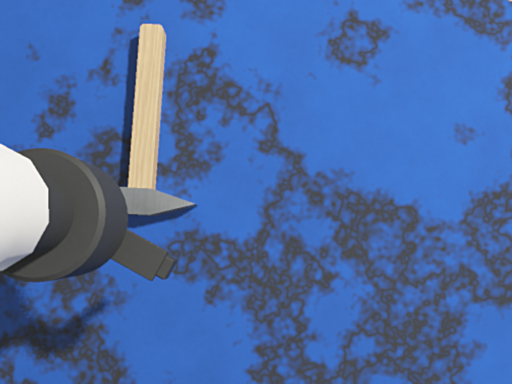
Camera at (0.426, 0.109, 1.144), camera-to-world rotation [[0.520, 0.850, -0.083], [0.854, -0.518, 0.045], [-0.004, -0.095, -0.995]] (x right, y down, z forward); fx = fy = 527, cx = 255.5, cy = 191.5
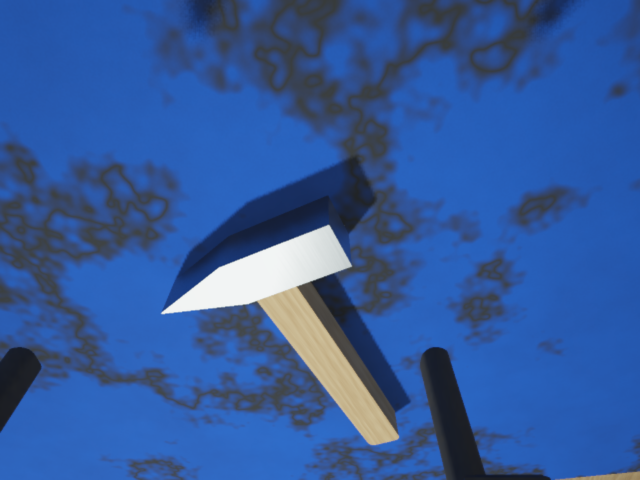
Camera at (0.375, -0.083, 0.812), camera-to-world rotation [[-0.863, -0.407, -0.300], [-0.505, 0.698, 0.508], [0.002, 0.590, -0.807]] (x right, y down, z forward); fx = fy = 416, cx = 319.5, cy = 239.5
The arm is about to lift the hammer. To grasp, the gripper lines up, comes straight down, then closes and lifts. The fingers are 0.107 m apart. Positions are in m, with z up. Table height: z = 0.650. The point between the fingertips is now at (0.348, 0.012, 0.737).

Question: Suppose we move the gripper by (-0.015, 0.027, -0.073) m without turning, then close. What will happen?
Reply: It's held firmly, and lifts cleanly.

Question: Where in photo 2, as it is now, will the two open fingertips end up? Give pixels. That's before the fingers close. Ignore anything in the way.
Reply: (148, 272) and (377, 272)

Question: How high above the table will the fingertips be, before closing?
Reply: 0.014 m
